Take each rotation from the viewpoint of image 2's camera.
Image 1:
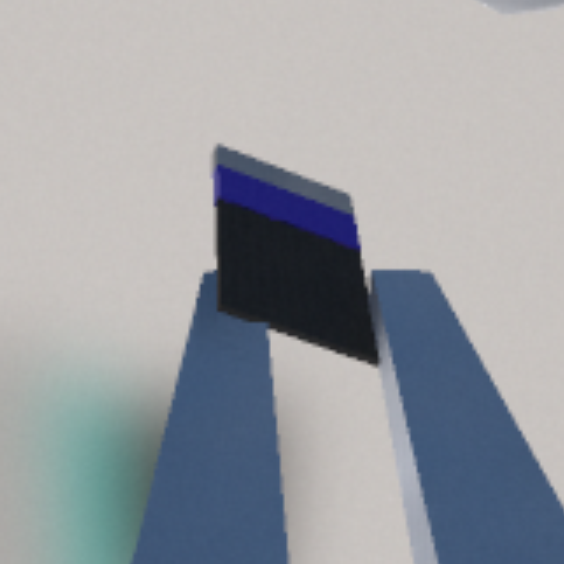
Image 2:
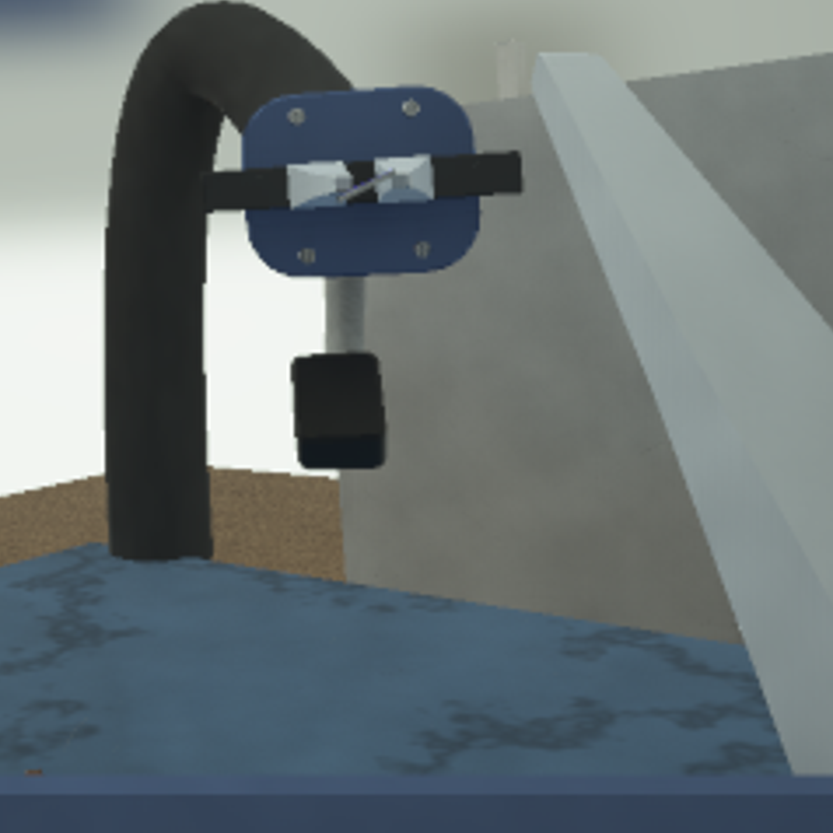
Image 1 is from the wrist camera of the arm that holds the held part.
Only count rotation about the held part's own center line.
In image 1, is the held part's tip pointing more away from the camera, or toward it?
Away
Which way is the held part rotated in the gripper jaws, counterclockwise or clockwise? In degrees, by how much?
Counterclockwise, 23.2°
